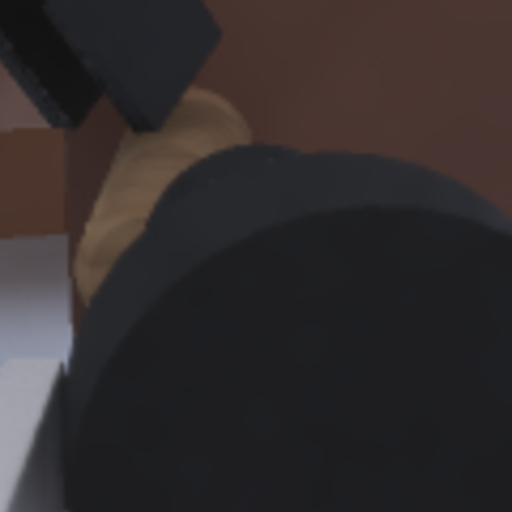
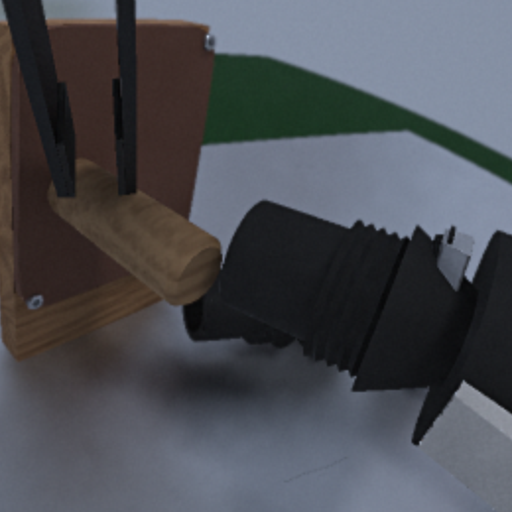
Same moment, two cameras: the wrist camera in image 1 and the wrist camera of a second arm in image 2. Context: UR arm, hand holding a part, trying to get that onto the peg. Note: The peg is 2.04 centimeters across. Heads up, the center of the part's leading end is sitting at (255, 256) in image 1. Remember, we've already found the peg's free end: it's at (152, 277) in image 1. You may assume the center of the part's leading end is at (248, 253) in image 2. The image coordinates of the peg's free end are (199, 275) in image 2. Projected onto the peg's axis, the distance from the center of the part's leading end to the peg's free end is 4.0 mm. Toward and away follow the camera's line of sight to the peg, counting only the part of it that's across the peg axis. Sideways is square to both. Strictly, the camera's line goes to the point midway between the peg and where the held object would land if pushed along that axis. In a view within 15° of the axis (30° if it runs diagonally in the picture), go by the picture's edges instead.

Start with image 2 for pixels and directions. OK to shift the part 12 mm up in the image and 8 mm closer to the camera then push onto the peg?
No. That move goes the wrong way. Tilt the part's rear end 9.8° down in the image and 4.7° closer to the camera, pivoting on its leading end. Move the part 12 mm down in the image and 8 mm closer to the camera. Then slide it straight on.
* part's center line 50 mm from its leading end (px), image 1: (315, 384)
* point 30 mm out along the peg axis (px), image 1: (125, 371)
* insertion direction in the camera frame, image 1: [0.00, -0.28, 0.96]
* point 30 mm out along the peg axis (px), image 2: (294, 343)
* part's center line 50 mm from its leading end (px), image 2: (430, 326)
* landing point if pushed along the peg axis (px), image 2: (237, 246)
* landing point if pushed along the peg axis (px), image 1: (257, 245)
